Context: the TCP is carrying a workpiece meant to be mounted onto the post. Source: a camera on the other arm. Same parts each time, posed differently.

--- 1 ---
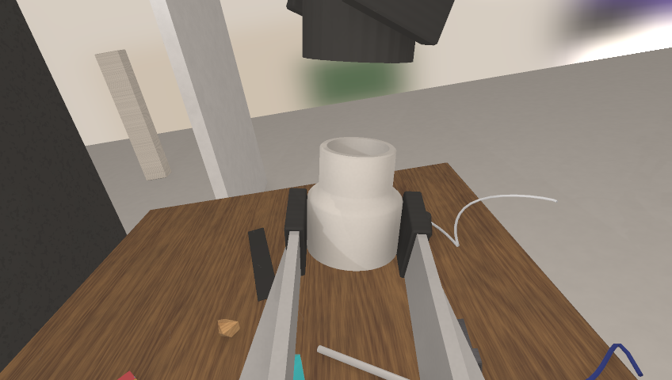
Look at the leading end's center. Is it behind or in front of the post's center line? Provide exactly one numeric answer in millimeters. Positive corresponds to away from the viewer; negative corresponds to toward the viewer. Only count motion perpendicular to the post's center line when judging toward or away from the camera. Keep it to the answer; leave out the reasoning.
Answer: -9.5
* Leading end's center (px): [357, 59]
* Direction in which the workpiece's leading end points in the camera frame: [-0.04, 0.92, 0.38]
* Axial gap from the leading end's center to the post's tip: 25.7 mm

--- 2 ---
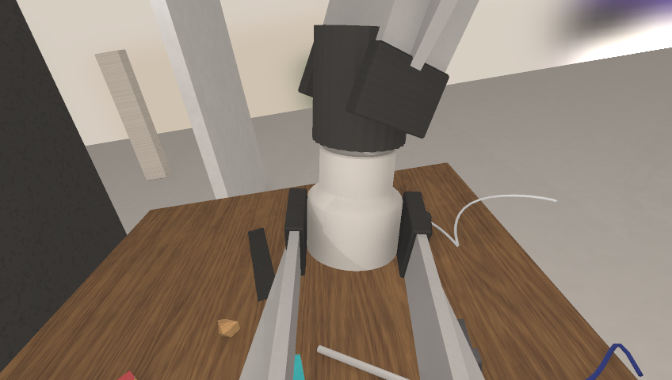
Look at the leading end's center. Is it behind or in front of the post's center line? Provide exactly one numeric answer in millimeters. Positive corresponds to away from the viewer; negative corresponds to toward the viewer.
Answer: 0.0
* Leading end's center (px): [358, 138]
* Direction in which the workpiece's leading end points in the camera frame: [-0.04, 0.92, 0.38]
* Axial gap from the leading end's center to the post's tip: 2.3 mm

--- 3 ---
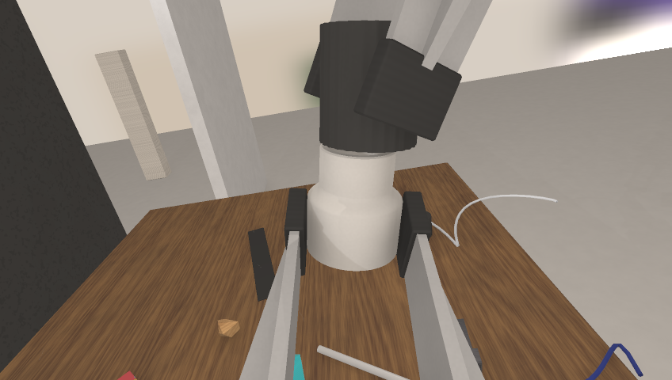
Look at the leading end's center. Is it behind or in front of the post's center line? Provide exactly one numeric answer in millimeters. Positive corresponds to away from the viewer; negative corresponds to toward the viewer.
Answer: -4.1
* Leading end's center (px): [367, 141]
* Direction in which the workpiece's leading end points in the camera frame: [-0.02, 0.94, 0.33]
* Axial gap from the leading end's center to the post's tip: 2.7 mm

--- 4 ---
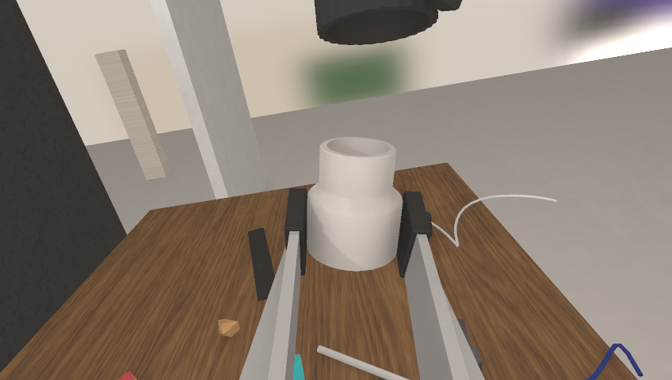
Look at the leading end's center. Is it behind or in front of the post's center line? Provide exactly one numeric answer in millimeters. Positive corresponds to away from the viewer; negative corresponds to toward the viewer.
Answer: -14.1
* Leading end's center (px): [376, 28]
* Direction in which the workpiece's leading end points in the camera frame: [0.10, 0.99, 0.13]
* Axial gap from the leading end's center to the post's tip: 33.0 mm

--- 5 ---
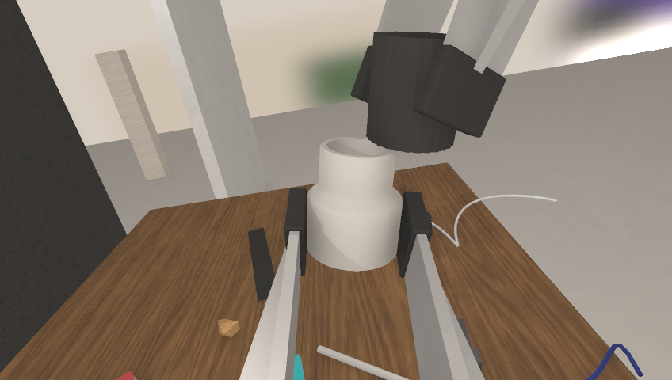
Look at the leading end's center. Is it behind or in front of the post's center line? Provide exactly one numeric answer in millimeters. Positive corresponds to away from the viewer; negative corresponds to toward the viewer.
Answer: +10.6
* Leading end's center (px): [409, 137]
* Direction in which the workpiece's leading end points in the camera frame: [-0.03, 0.89, 0.45]
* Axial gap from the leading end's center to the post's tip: 1.2 mm

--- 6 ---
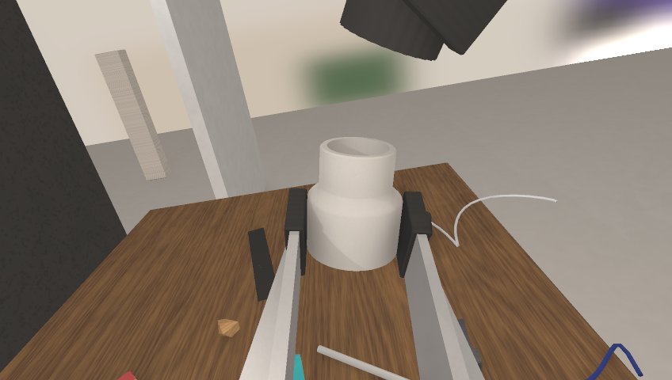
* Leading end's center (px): [388, 40]
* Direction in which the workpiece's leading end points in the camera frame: [-0.31, 0.80, 0.52]
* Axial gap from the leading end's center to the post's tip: 30.6 mm

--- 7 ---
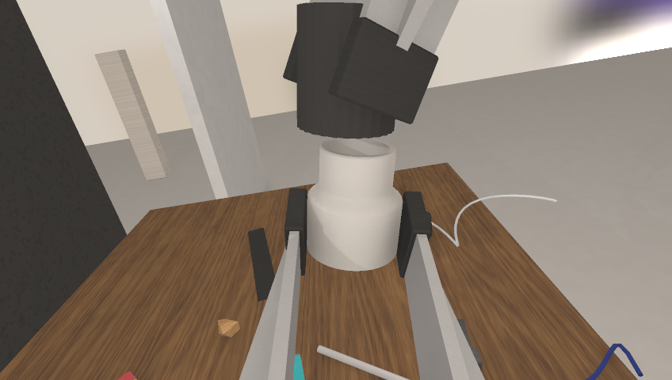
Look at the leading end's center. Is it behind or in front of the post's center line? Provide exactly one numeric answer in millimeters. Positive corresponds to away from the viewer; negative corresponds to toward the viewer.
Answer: -3.6
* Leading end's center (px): [345, 126]
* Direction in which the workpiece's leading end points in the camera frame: [-0.04, 0.92, 0.38]
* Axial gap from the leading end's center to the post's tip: 6.8 mm

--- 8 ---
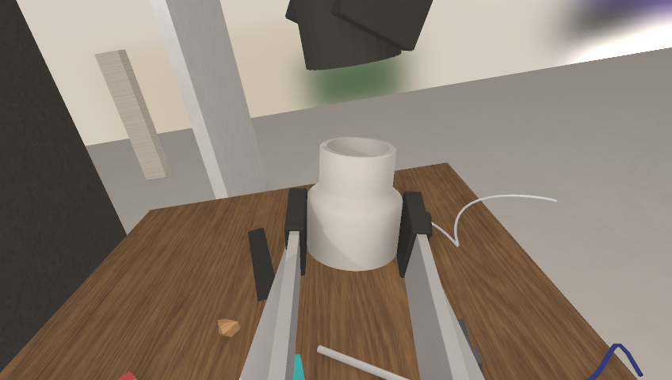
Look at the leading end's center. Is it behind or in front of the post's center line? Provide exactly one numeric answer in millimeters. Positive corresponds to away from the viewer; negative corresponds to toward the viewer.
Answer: +5.3
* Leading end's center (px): [353, 60]
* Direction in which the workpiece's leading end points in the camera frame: [0.16, 0.90, 0.41]
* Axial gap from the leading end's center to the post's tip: 24.6 mm
